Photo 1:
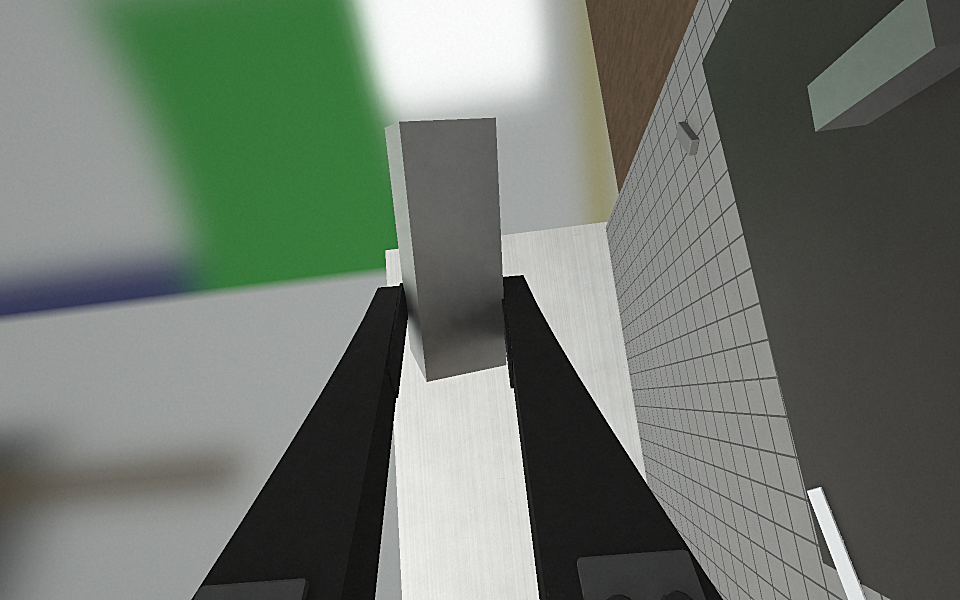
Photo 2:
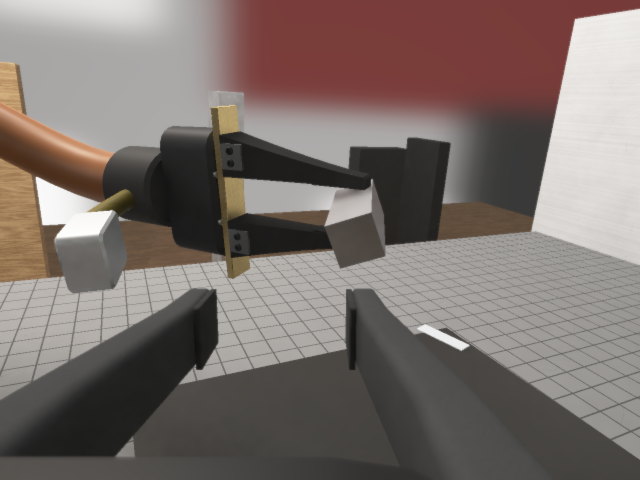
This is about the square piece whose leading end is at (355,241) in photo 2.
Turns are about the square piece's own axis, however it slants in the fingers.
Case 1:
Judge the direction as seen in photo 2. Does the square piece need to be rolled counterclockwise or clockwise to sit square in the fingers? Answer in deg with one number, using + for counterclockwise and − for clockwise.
-18

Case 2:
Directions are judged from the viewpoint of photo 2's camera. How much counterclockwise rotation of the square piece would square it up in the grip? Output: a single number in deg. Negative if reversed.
-18

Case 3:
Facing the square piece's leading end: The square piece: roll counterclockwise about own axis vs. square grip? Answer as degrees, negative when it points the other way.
18

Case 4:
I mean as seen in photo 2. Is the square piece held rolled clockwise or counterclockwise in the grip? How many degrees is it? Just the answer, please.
18° counterclockwise
